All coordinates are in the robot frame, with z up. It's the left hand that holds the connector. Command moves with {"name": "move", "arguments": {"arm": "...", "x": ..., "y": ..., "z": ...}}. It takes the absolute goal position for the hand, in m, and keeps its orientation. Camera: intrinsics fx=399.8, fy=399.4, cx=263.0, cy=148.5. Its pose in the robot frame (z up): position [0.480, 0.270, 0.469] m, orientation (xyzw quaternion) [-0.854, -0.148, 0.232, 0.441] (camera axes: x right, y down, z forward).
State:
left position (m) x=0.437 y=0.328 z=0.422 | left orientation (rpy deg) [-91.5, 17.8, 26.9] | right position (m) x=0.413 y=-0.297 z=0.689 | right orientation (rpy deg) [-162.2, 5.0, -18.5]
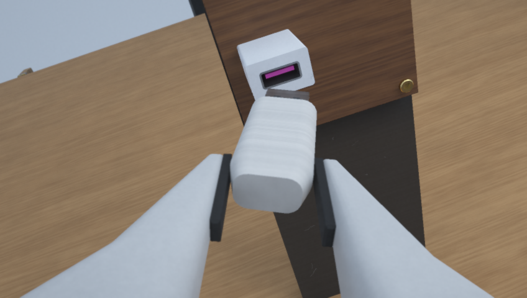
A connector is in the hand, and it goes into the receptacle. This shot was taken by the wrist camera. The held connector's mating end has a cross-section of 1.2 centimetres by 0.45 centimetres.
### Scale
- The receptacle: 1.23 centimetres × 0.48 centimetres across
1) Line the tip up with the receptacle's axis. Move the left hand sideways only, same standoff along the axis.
{"name": "move", "arguments": {"arm": "left", "x": 0.438, "y": 0.329, "z": 0.422}}

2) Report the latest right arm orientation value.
[-162.2, 5.0, -18.5]
